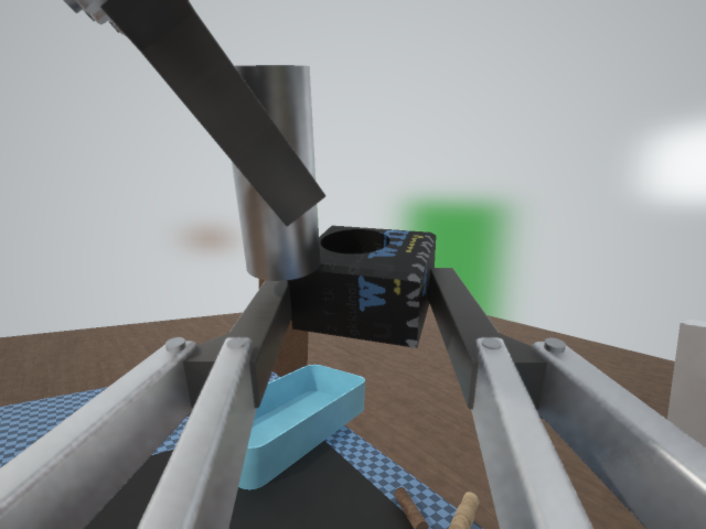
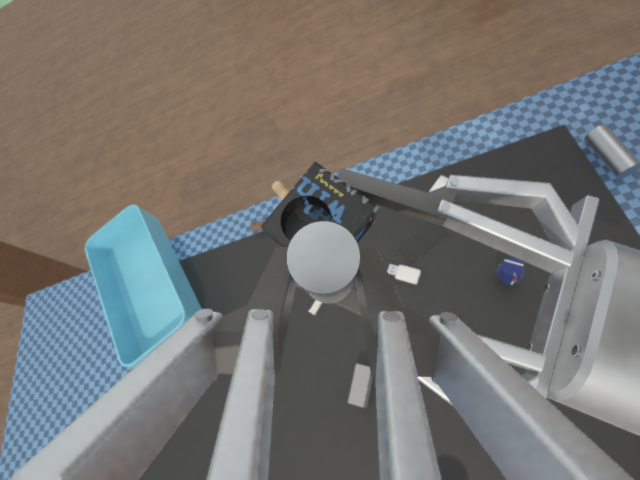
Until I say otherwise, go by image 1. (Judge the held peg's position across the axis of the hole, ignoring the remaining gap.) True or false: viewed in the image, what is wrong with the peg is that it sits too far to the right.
False

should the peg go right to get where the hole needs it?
yes

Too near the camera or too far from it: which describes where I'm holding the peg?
Too near the camera.
